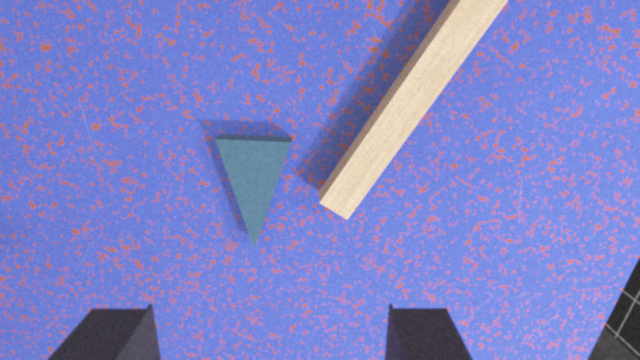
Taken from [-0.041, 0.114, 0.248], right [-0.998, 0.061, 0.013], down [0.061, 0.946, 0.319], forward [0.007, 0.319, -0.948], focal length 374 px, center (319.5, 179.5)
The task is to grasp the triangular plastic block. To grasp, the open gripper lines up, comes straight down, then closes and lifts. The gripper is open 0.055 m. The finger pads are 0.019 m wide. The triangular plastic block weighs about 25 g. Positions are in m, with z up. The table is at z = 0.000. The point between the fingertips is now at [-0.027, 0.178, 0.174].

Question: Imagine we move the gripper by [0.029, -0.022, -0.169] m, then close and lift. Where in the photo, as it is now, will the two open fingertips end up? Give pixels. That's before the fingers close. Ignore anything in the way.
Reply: [210, 126] and [294, 127]

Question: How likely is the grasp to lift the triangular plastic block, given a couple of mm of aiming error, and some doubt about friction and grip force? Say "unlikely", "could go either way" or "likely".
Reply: could go either way

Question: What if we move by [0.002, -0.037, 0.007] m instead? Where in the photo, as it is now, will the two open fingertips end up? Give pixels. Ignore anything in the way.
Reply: [97, 206] and [383, 207]

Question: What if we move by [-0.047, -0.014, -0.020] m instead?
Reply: [343, 234] and [538, 234]

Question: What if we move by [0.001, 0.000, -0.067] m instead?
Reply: [219, 219] and [353, 220]

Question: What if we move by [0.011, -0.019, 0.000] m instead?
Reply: [91, 269] and [337, 269]

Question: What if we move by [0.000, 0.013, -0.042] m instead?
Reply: [211, 284] and [365, 283]

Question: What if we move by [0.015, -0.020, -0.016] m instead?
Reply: [109, 236] and [317, 236]
